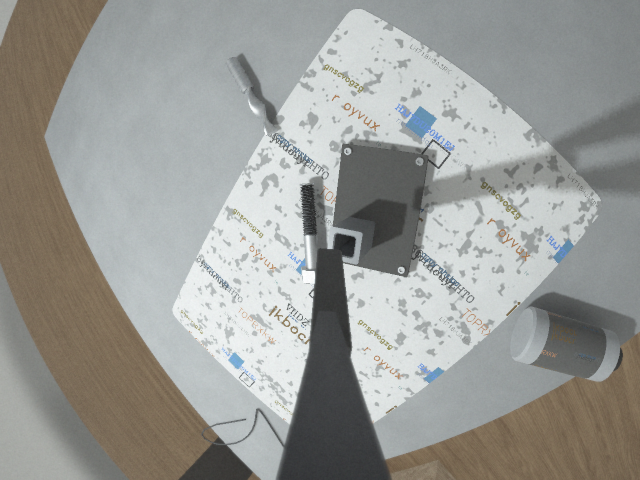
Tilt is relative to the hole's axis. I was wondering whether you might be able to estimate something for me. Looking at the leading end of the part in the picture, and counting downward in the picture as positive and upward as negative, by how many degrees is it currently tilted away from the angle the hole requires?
-4.6°
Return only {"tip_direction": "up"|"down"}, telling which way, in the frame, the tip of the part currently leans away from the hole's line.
{"tip_direction": "up"}
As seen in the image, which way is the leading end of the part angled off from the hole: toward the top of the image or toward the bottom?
top
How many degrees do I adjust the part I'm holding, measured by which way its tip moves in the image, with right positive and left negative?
19.7°
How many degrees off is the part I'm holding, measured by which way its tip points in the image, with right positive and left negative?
-19.7°
